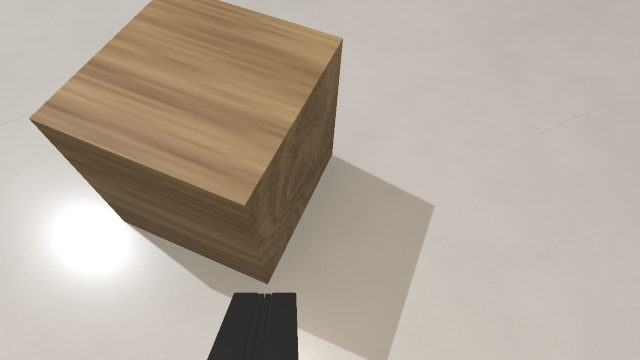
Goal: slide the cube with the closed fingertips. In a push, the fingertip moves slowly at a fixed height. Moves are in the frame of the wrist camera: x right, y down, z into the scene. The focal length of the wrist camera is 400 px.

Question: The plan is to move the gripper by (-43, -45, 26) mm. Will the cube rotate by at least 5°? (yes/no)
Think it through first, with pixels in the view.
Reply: The push goes from (266, 326) to (133, 146).
In the view, it goes mostly up.
The center of mass is at (220, 141). Projected to the push's height, it's at (212, 116).
The push's line passes left of the center of mass.
Pushing up, left of the center of mass, turns it clockwise.
Answer: yes

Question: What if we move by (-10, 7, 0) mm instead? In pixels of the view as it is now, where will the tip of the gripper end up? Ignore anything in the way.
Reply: (222, 357)

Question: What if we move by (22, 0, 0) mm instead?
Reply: (357, 326)
